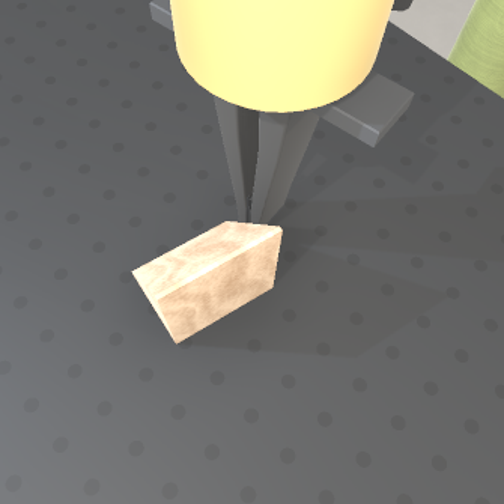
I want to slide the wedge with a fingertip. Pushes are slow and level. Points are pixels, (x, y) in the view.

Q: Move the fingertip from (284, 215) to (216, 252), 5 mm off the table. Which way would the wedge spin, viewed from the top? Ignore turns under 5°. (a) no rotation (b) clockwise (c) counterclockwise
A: c
